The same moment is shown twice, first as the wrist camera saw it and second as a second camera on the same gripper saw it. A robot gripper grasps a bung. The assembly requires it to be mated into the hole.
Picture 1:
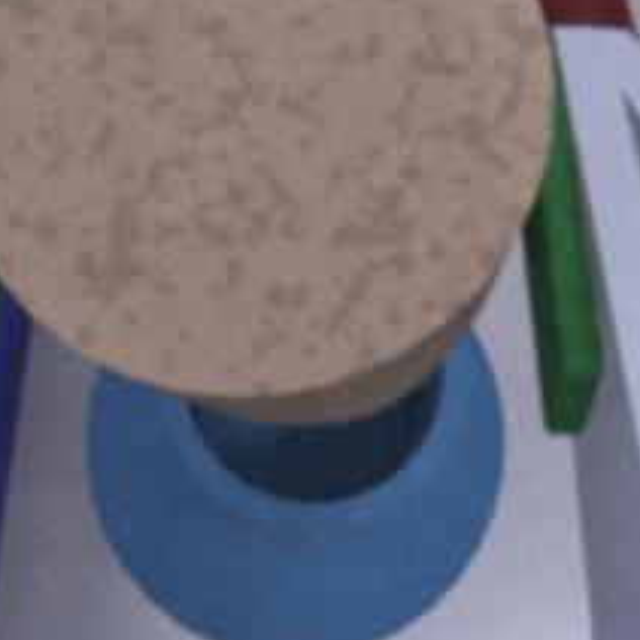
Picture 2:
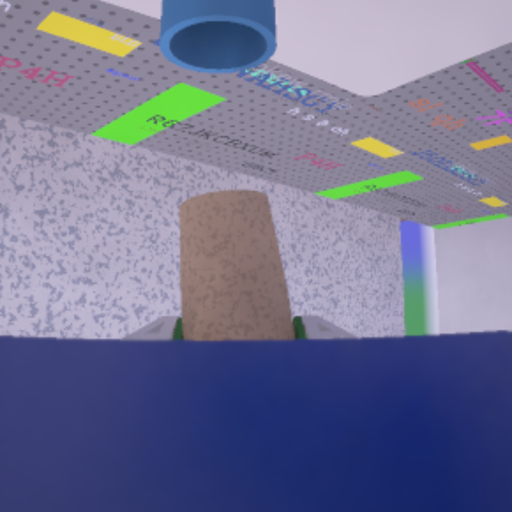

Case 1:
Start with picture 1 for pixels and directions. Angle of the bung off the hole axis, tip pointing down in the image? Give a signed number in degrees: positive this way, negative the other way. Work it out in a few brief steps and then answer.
Tip at (317, 270)
30 mm back along its center line: (272, 151)
If it were straight, that would be at (342, 142)
The difference has a component of 9.4 px down in the image
At about 20.97 px/mm, that's 9.4 / 20.97 = 0.4 mm
Its tail end leans asin(0.4 / 30) = 1° that way, so its tip points up in the image
Answer: -1
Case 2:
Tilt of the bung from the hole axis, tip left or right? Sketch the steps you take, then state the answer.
Tip at (317, 270)
30 mm back along its center line: (272, 151)
If it were straight, that would be at (342, 142)
The difference has a component of 69.5 px left
At about 21.71 px/mm, that's 69.5 / 21.71 = 3.2 mm
Its tail end leans asin(3.2 / 30) = 6° that way, so its tip points right
Answer: Right
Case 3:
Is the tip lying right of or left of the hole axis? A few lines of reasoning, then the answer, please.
Tip at (317, 270), hole at (314, 366)
Gap along the axis ≈ 38.2 mm
Pushed straight in, it lands at (300, 354)
Its miss has a component of 13.3 px left
Scale that way ≈ 11.21 px/mm
Offset = 13.3 / 11.21 = 1.2 mm
Answer: Left
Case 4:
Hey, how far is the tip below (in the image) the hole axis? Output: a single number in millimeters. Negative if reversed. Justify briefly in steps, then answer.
Tip at (317, 270), hole at (314, 366)
Gap along the axis ≈ 38.2 mm
Pushed straight in, it lands at (300, 354)
Its miss has a component of 12.1 px up in the image
Scale that way ≈ 11.4 px/mm
Offset = 12.1 / 11.4 = 1.1 mm
Answer: -1.1
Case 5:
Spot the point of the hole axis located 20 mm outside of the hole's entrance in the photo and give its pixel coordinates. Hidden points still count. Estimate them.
(323, 331)
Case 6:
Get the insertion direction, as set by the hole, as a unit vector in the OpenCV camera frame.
[-0.04, 0.35, 0.93]
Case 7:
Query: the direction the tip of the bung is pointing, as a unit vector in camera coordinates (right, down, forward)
[0.07, 0.34, 0.94]
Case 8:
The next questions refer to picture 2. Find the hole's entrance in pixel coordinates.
(218, 46)
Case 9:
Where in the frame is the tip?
(223, 203)
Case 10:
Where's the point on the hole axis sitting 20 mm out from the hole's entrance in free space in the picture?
(218, 123)
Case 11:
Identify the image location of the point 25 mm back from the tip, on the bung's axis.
(236, 318)
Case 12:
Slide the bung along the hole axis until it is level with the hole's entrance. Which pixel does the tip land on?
(223, 48)
